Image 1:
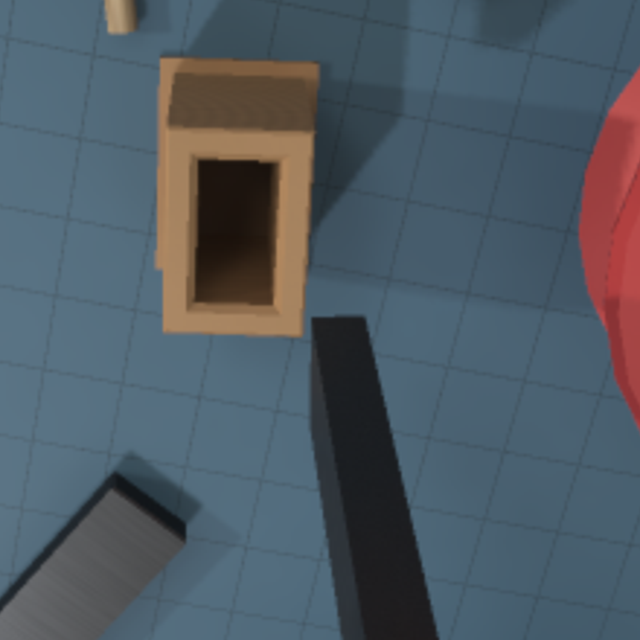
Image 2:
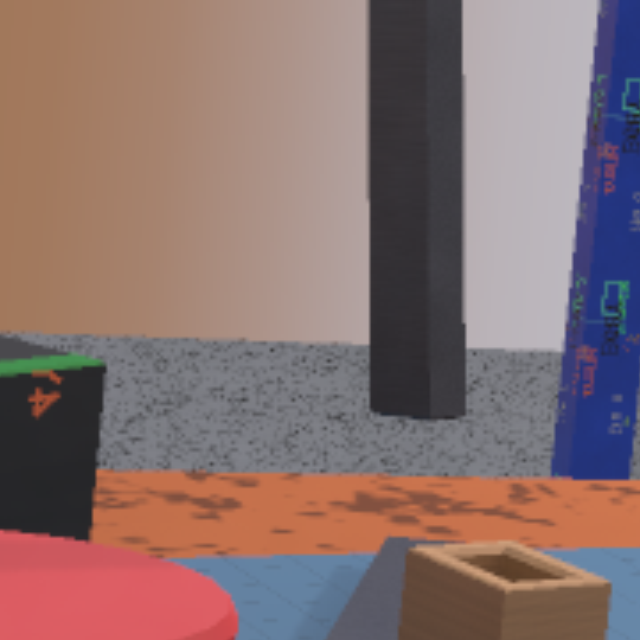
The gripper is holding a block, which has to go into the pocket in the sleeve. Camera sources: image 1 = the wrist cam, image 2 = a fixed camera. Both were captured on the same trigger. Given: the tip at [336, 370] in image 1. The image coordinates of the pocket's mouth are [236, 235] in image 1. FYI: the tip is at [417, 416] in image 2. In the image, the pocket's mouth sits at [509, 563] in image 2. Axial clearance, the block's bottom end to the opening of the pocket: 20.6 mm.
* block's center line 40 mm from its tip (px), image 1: [374, 576]
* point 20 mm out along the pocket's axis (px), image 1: [237, 288]
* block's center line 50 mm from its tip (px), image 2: [415, 74]
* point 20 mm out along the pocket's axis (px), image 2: [522, 430]
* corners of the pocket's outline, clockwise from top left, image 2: [444, 551], [504, 547], [574, 576], [514, 580]
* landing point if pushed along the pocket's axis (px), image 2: [404, 553]
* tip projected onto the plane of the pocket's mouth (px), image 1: [326, 310]
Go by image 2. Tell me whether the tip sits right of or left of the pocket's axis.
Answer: left
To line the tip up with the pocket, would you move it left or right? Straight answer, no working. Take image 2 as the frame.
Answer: right
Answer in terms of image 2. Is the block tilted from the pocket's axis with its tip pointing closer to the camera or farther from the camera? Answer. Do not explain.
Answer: closer
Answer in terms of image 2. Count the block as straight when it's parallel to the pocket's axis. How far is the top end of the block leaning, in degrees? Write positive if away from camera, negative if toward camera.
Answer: +5.1°
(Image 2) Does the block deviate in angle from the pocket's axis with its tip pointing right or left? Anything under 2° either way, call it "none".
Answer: right
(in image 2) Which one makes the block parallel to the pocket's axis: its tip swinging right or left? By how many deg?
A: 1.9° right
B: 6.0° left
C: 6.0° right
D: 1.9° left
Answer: B
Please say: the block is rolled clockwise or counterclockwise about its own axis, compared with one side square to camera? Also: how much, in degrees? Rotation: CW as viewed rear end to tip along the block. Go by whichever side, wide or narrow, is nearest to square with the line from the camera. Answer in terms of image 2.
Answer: counterclockwise, 34.6°
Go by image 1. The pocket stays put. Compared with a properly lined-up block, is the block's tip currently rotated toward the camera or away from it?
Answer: The tip is rotated 7.7° toward the camera.
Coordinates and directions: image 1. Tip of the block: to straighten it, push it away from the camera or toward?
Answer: Away
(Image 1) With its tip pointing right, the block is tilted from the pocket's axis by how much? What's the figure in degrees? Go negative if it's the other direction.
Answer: -1.2
